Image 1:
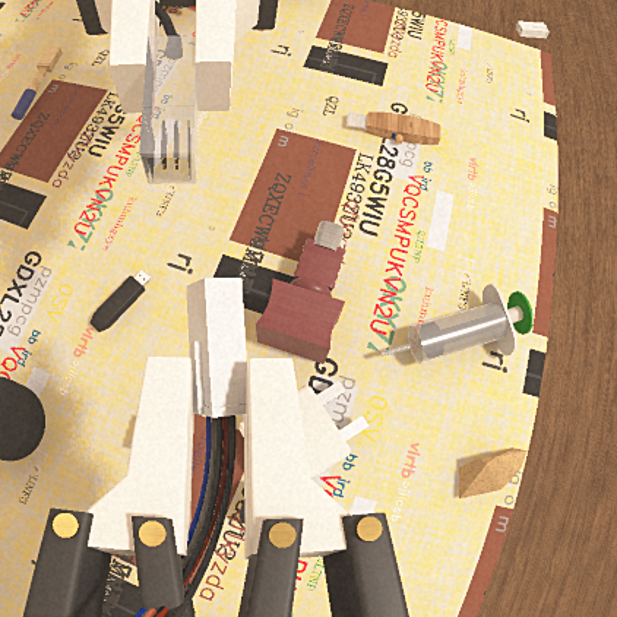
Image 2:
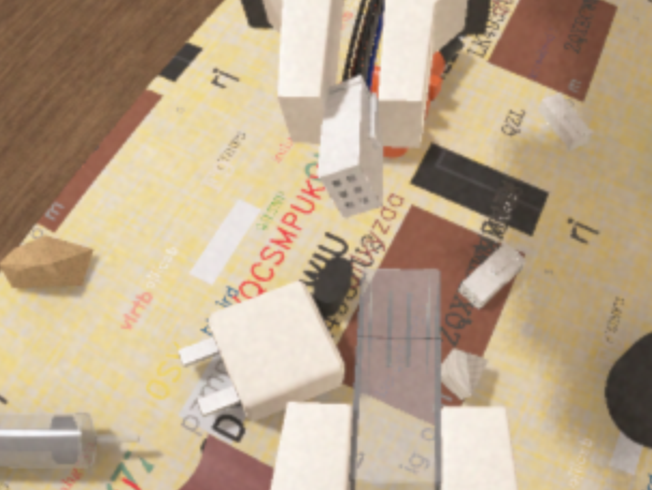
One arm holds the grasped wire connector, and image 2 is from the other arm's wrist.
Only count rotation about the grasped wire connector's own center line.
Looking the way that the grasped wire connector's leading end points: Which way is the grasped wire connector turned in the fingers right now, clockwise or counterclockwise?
Clockwise
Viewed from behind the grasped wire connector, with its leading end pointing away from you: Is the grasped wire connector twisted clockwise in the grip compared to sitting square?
Yes
